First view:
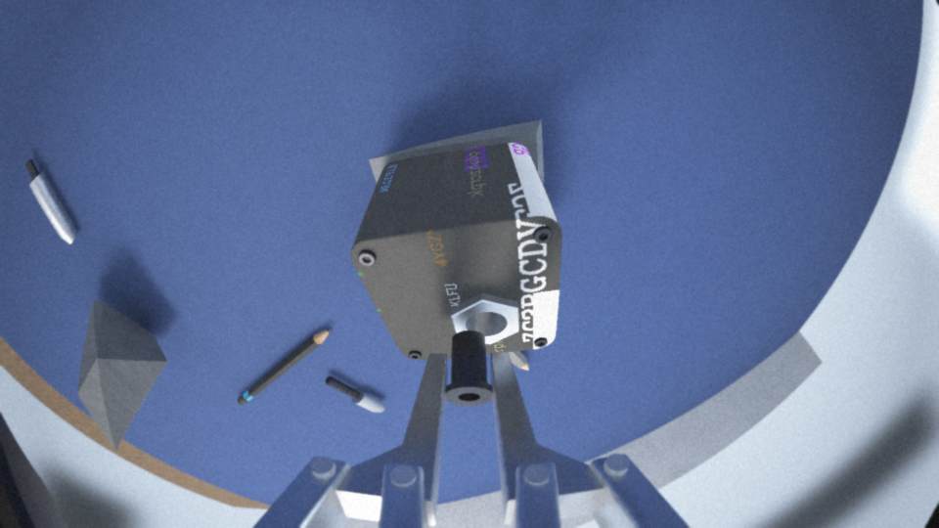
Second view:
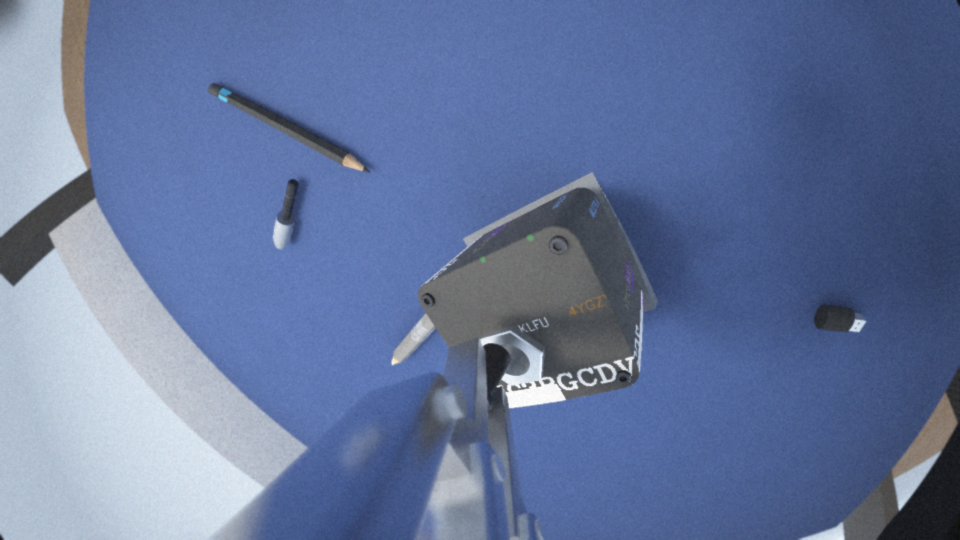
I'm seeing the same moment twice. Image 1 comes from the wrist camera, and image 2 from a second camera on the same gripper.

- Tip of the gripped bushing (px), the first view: (468, 339)
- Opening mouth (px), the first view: (486, 324)
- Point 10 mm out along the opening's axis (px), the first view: (488, 351)
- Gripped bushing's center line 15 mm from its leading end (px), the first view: (469, 382)
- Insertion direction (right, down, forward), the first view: [-0.01, -0.66, 0.75]
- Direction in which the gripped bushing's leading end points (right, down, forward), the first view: [0.00, -0.68, 0.73]
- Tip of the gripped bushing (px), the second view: (495, 356)
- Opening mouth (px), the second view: (510, 360)
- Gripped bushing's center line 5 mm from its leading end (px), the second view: (488, 366)
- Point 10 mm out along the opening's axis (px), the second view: (498, 381)
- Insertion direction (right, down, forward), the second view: [0.43, -0.40, 0.81]
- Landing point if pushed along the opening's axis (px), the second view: (501, 347)
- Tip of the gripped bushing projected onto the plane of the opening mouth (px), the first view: (468, 326)

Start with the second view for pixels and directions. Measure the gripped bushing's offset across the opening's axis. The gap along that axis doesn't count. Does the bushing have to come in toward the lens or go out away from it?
out

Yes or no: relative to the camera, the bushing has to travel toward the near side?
No
